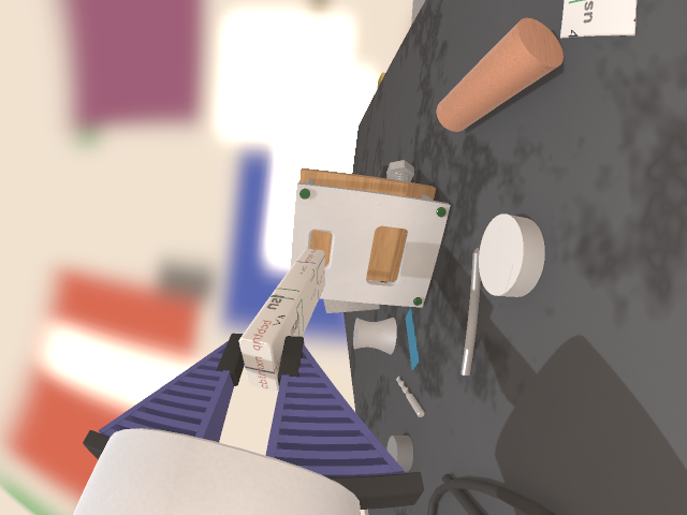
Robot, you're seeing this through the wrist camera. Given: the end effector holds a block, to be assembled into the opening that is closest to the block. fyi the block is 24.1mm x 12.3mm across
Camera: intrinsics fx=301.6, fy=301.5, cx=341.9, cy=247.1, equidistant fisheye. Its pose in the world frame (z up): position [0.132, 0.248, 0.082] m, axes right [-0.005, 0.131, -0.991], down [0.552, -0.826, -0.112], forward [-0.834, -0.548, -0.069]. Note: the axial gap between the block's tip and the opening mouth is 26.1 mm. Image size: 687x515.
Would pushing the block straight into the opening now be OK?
No. Tilt the block's rear end 11 deg to the right, pivoting on its tip. Twist it 7 deg clockwise, as seen from its rear end. Shift the block 2.0 mm to the right. Then push it straight in.
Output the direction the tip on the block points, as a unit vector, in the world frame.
[-0.97, -0.18, -0.18]
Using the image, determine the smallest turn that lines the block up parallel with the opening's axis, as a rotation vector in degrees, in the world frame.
[-2, 10, 0]
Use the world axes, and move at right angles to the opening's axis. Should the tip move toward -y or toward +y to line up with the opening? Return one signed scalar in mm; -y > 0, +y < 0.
-0.2
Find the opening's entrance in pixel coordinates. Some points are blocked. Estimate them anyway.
[320, 250]
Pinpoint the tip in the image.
[314, 268]
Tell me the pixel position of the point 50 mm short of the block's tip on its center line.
[286, 317]
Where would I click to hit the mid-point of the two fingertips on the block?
[267, 341]
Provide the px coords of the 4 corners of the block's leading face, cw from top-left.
[304, 249], [324, 250], [324, 286], [306, 284]
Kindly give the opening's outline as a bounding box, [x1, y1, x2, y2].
[308, 230, 333, 268]
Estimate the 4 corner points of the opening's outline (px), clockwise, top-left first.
[311, 230], [333, 233], [328, 268], [308, 266]
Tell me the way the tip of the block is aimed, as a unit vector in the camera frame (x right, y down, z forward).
[0.16, -0.36, 0.92]
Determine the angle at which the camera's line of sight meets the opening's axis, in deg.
24 deg
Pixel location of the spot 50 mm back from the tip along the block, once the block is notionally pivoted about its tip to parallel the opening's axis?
[307, 320]
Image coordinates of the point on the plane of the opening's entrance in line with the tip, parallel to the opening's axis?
[317, 250]
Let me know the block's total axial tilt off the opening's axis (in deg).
11 deg
